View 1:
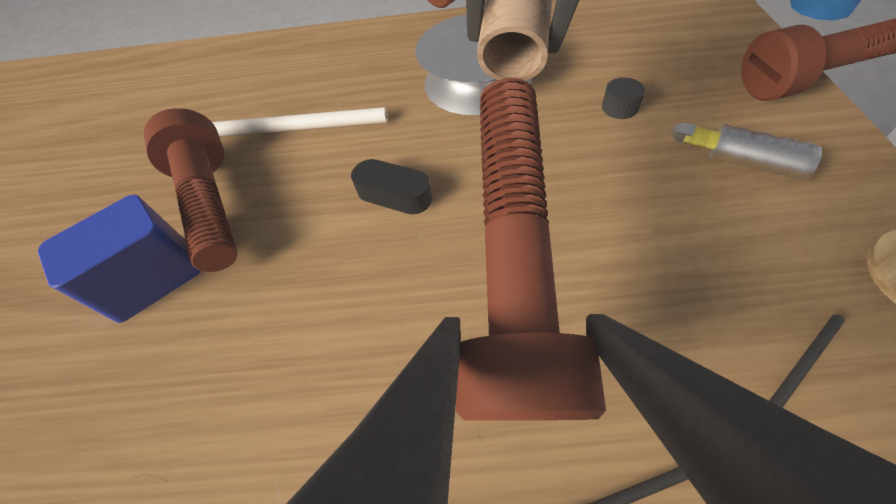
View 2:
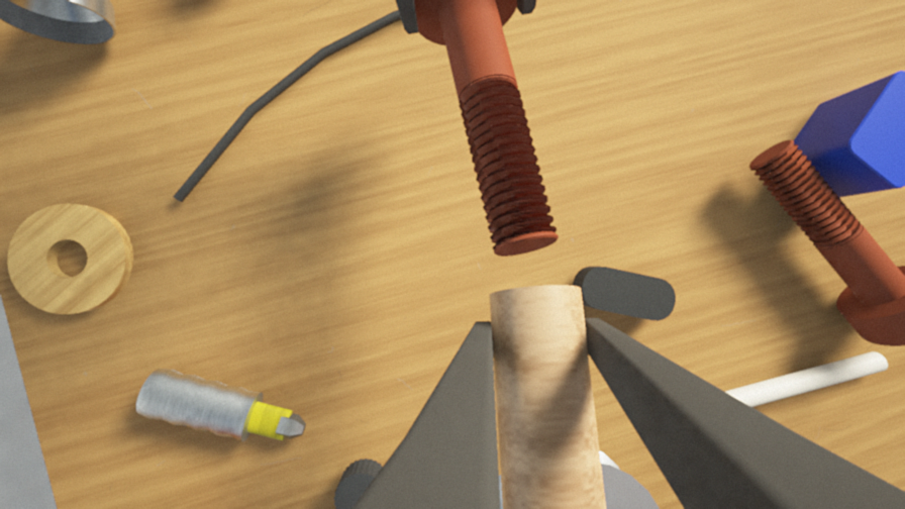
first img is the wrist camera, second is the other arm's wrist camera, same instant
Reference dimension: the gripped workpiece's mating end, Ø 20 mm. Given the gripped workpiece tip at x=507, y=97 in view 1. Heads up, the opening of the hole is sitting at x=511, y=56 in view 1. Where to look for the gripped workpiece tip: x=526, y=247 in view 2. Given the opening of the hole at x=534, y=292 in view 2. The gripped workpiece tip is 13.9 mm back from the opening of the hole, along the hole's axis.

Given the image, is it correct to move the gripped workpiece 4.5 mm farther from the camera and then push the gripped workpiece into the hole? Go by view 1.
No. That move goes the wrong way. Tilt the gripped workpiece's tail end 9° left, pivoting on its tip. Shift the gripped workpiece 4.5 mm closer to the camera. Then slide it straight in.
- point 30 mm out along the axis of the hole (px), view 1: x=502, y=126
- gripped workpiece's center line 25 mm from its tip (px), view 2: x=506, y=169
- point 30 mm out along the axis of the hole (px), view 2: x=524, y=189
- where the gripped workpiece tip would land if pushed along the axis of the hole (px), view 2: x=530, y=294
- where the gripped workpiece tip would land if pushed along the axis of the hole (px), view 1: x=511, y=66
